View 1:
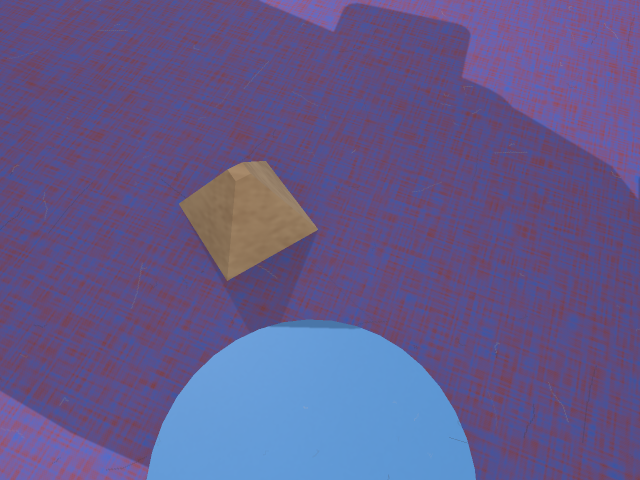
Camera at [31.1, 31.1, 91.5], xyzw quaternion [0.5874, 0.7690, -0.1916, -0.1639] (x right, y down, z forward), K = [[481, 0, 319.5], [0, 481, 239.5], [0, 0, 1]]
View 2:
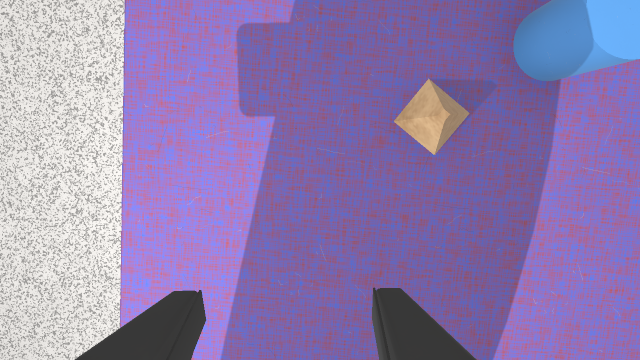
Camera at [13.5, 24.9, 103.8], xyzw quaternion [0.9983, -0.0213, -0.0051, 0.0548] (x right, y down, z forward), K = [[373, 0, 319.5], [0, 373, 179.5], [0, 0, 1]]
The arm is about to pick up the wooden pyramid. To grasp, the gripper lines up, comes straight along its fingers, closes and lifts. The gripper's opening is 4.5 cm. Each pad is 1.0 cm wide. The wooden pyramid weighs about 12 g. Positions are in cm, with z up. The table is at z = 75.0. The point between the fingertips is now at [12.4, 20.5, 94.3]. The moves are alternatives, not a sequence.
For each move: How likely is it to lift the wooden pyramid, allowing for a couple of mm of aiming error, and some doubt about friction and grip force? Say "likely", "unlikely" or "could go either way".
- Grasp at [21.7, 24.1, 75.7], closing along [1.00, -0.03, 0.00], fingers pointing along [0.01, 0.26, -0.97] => unlikely
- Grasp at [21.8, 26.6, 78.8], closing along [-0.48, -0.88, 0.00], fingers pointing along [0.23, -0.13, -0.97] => unlikely
